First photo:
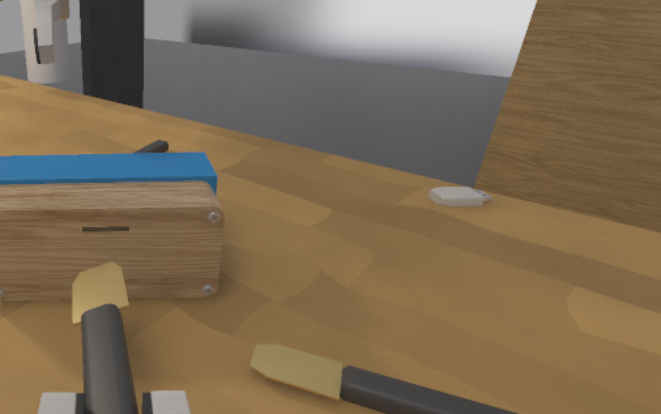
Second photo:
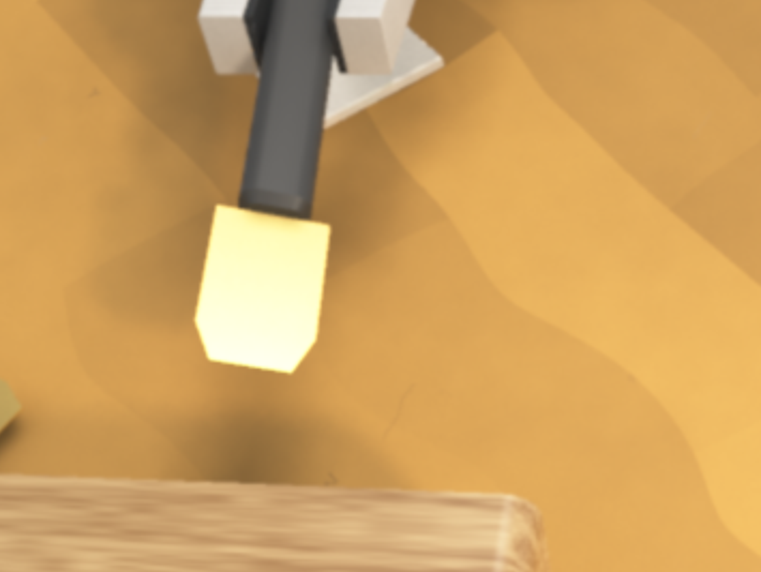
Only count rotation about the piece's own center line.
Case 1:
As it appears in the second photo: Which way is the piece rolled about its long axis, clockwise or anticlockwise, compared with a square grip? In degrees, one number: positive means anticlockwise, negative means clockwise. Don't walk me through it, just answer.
-19
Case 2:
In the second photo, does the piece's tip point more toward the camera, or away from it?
toward
